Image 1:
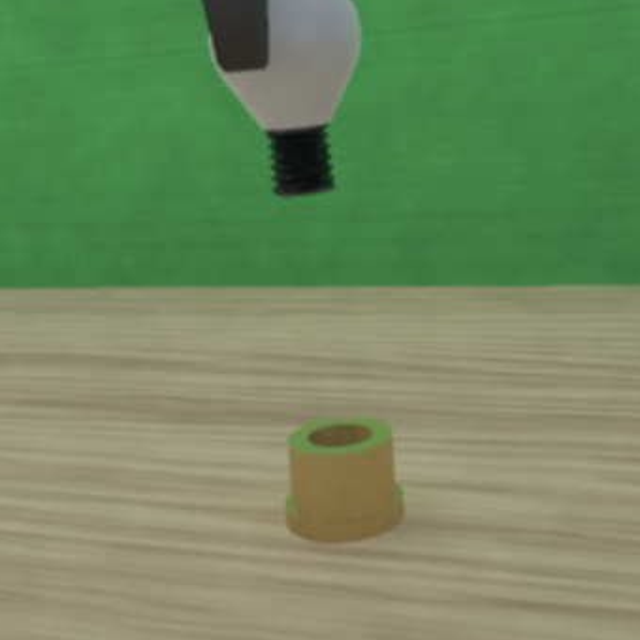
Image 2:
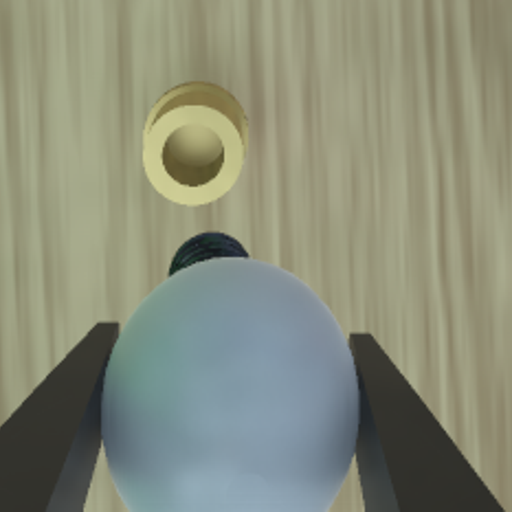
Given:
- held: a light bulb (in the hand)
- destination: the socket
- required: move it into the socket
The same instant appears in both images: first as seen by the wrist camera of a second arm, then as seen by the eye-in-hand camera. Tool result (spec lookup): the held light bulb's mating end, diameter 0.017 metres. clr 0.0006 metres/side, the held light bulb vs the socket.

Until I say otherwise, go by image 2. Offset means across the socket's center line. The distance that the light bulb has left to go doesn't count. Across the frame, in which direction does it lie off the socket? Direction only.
right
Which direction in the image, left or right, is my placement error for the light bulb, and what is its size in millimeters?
Right, 7.2 mm
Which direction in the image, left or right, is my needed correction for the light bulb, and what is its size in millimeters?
Left, 7.2 mm
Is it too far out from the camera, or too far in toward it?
Too far out from the camera, 1.2 mm.
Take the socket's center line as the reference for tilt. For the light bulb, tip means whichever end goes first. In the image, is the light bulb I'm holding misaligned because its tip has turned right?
No
